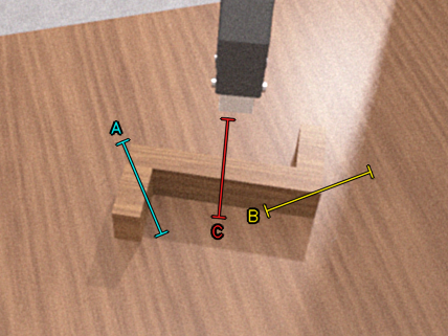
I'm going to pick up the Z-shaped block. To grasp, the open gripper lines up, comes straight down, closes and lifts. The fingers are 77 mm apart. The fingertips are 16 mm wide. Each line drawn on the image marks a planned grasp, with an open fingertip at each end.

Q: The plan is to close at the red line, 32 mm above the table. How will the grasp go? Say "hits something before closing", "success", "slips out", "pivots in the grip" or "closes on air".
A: closes on air
